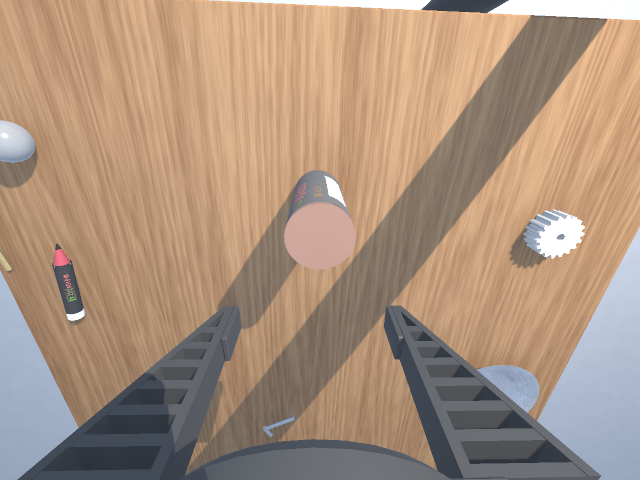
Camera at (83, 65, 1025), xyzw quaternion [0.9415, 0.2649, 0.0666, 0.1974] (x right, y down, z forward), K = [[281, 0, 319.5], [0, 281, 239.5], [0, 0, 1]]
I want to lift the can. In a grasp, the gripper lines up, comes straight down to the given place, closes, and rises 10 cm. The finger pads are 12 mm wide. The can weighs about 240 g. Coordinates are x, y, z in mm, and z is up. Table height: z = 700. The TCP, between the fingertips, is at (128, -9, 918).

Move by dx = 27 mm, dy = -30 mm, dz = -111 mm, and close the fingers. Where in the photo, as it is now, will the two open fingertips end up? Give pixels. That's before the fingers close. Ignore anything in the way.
(283, 270) and (359, 270)

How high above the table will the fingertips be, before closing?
108 mm

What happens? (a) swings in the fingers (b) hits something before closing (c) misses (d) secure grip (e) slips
c
